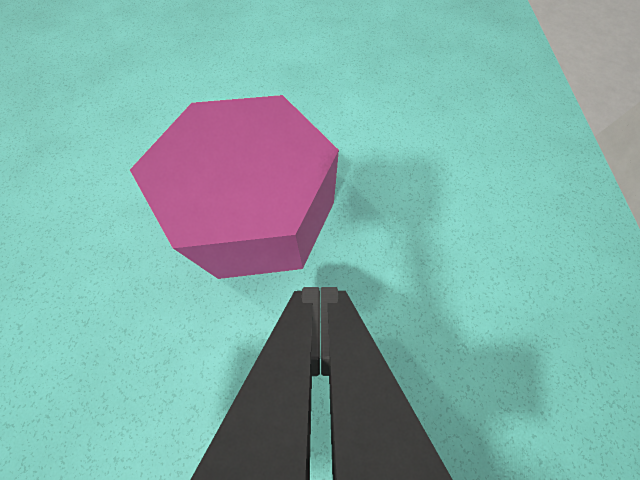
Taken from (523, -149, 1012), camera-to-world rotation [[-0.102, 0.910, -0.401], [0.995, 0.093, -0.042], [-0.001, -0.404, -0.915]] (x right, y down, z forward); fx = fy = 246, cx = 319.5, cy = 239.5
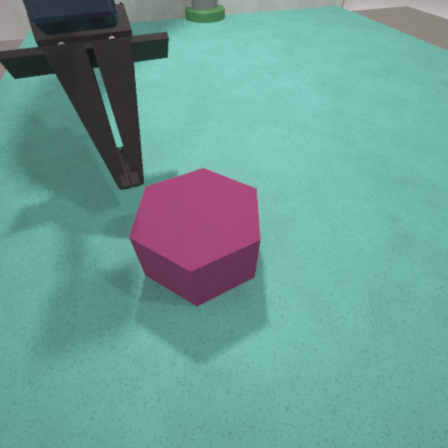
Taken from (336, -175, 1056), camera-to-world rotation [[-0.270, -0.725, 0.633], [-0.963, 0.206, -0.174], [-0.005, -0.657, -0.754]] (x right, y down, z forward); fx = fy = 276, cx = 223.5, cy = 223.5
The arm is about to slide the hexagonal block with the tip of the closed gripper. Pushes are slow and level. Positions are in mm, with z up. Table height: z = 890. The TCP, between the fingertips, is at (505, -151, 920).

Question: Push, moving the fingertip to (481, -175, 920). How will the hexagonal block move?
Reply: It slides along with almost no turn.

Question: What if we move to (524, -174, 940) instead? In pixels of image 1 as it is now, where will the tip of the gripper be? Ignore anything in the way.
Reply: (230, 342)

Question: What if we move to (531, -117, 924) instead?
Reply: (422, 387)

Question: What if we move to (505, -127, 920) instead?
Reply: (383, 301)
